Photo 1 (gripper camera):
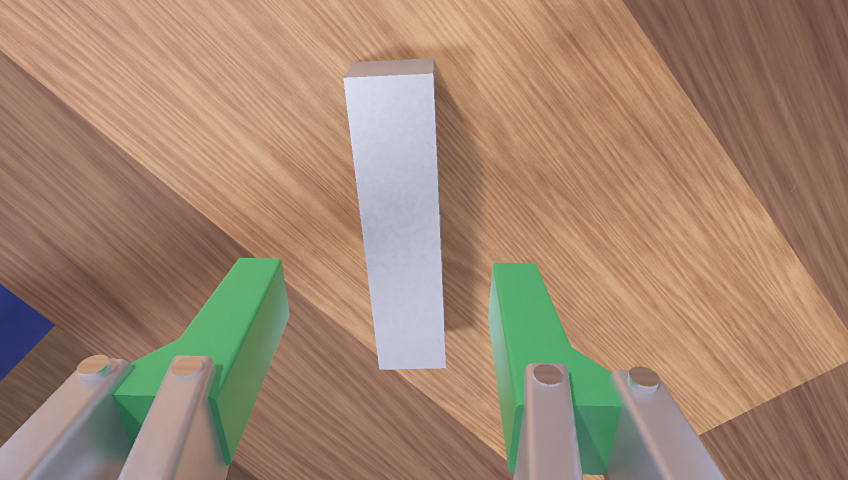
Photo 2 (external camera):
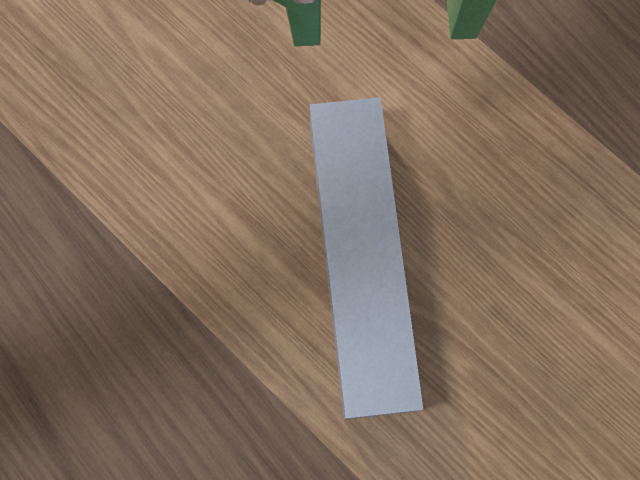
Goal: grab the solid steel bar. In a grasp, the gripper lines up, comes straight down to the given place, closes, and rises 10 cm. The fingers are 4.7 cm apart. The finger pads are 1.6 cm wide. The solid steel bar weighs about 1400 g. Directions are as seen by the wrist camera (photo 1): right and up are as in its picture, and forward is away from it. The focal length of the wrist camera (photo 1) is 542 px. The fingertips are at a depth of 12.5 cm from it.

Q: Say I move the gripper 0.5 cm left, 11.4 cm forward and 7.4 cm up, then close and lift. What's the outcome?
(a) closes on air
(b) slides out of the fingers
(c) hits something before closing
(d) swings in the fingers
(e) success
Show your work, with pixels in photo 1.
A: Open fingertips: (340, 96) and (447, 98)
Their height above the table: 1.5 cm
Way in: clear.
The fingers overlap it by 1.6 cm from their tips.
Width at the pads: 3.6 cm
Once gripped, the pads press on it head-on.
Weight: about 1400 g
Center of mass: (403, 229), 6.6 cm horizontally from the middle of where it's gripped
That's more twist than the pads can resist.
Answer: d

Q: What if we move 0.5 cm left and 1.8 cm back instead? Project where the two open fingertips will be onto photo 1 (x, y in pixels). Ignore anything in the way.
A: (234, 297) and (473, 301)

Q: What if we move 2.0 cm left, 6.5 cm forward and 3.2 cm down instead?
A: (275, 362) and (409, 365)

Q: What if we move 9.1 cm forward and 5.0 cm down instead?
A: (344, 394) and (462, 396)

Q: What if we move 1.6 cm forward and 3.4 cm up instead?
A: (301, 154) and (482, 157)

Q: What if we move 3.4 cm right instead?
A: (434, 288) and (639, 292)

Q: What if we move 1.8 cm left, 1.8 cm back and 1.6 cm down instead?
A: (169, 376) and (407, 381)

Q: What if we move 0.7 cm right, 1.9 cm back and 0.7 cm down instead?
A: (294, 331) and (536, 336)
